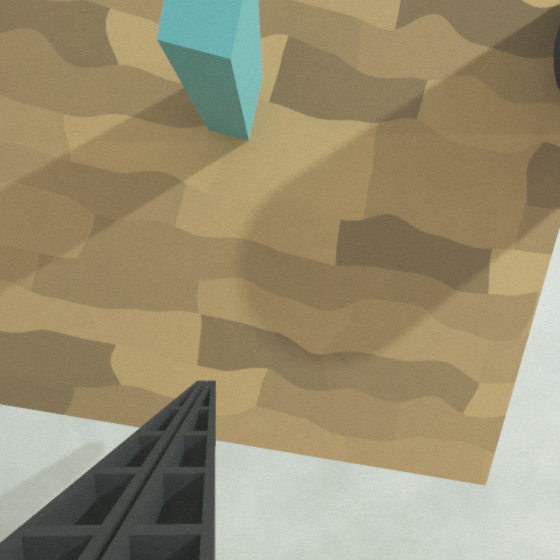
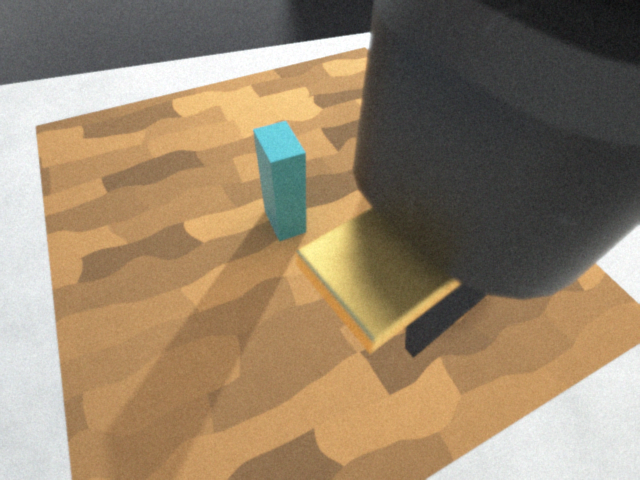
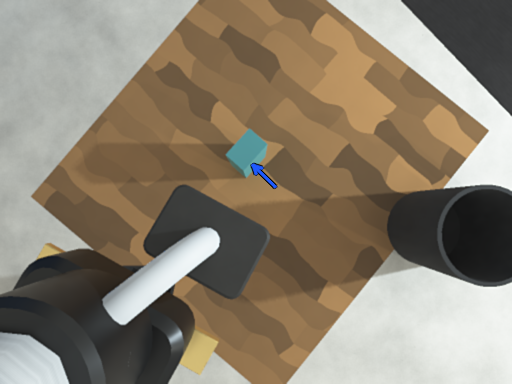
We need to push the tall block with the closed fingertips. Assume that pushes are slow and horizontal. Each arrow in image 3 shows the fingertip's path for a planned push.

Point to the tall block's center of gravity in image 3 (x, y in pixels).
(247, 155)
